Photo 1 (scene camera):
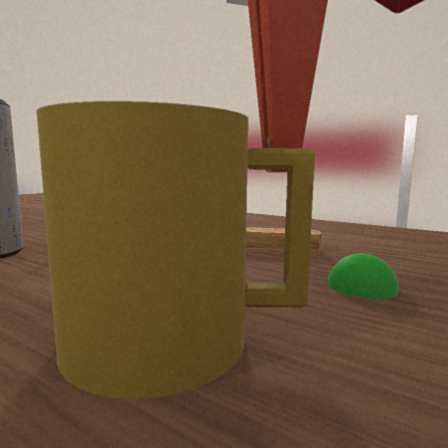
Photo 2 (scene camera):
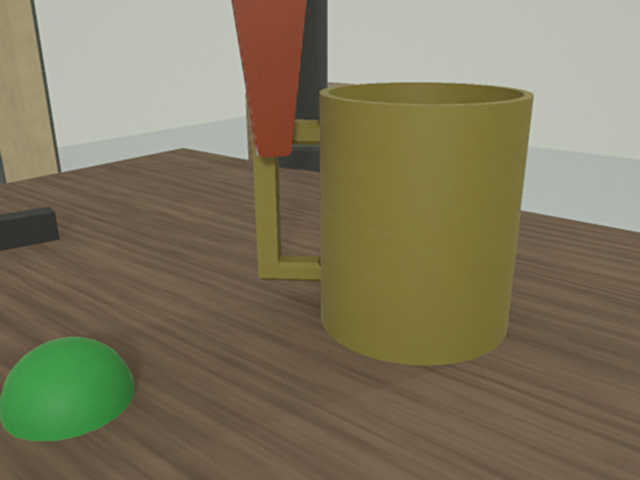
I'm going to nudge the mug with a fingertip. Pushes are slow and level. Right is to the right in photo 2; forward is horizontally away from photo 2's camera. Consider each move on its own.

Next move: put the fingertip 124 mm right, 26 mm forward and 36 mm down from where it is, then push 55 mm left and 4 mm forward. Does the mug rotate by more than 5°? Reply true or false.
true

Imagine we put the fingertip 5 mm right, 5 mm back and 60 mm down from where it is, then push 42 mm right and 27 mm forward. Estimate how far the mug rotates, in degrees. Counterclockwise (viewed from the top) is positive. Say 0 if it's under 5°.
-17

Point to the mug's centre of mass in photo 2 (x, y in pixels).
[402, 227]

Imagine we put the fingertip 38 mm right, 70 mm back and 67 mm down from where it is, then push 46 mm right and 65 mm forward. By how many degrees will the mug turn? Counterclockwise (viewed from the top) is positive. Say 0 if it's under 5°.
41

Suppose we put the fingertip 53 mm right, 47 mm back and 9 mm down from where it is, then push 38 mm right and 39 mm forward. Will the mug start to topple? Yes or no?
No
